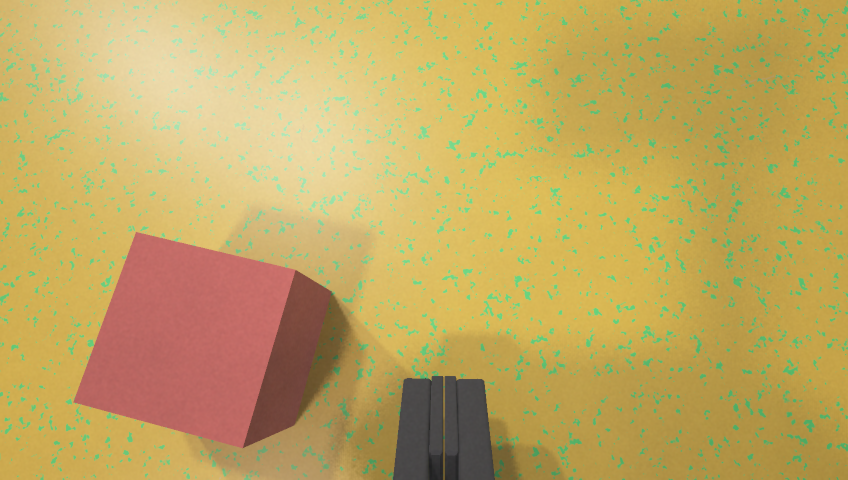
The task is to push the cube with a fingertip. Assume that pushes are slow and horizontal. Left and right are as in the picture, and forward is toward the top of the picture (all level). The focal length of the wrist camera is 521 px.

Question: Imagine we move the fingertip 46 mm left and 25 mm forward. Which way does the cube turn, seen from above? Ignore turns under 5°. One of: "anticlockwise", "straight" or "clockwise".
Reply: anticlockwise
